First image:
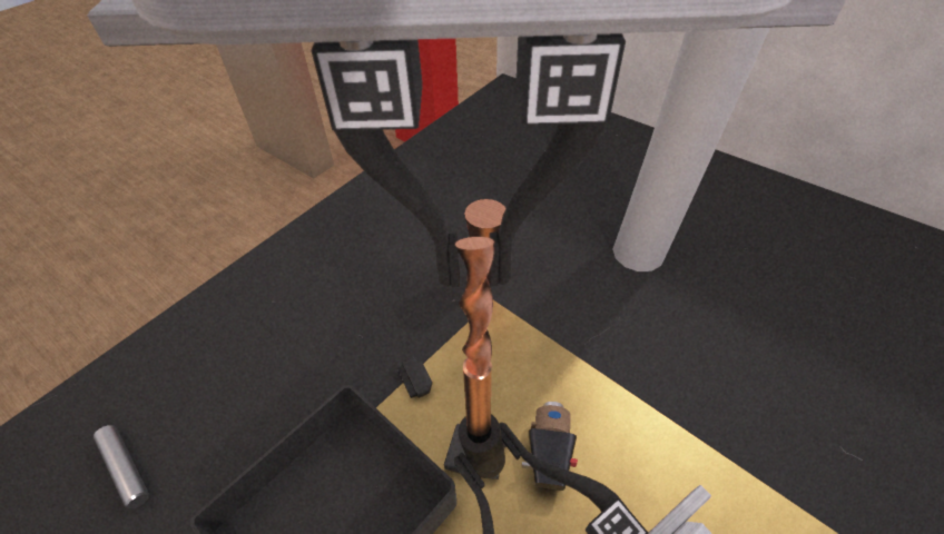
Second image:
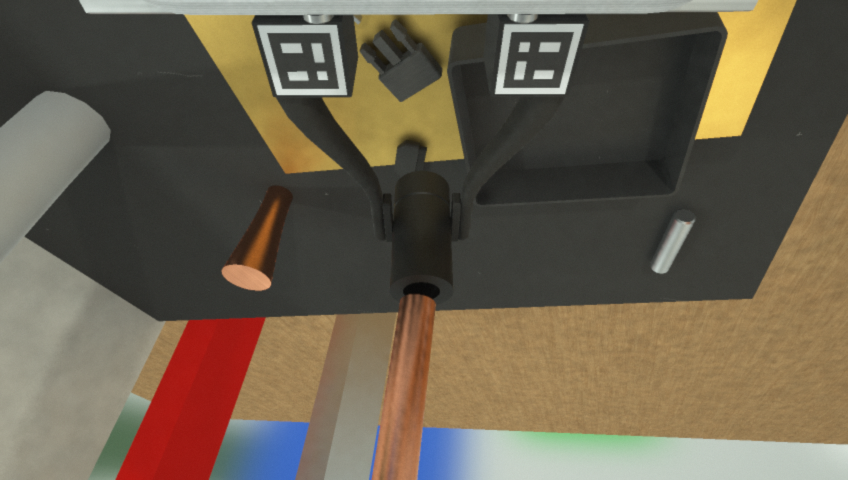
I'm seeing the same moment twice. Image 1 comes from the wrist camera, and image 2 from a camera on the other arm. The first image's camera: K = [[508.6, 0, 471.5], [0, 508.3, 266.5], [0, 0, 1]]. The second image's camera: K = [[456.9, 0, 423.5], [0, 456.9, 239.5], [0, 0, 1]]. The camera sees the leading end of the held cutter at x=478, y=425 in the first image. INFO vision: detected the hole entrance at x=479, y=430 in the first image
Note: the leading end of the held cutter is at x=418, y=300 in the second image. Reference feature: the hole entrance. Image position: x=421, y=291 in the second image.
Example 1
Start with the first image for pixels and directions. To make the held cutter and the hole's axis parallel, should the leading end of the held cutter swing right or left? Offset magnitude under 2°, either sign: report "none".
Right
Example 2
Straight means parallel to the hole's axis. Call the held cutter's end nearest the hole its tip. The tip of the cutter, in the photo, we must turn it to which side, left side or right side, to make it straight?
right
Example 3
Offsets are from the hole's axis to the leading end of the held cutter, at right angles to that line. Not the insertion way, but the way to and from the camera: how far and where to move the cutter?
1.5 mm closer to the camera
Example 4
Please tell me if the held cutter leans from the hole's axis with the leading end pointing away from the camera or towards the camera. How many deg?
Towards, 2°
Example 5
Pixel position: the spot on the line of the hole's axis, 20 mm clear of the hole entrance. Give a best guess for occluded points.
x=474, y=413
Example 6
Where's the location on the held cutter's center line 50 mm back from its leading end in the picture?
x=477, y=365
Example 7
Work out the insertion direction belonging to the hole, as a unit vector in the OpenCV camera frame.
[0.11, 0.61, 0.79]
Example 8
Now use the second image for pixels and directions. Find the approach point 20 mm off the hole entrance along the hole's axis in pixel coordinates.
x=421, y=358
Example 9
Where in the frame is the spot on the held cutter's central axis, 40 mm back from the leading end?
x=398, y=450
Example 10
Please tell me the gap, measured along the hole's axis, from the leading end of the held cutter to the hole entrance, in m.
0.0020 m
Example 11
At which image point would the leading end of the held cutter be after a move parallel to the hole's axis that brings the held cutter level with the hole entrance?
x=418, y=294
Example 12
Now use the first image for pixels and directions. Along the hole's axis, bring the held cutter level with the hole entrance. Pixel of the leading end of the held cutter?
x=479, y=427
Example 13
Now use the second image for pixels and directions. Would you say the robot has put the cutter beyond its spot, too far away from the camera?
Yes
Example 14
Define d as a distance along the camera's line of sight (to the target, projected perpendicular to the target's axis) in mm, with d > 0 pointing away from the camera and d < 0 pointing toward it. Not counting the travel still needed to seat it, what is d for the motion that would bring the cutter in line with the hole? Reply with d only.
-1.3
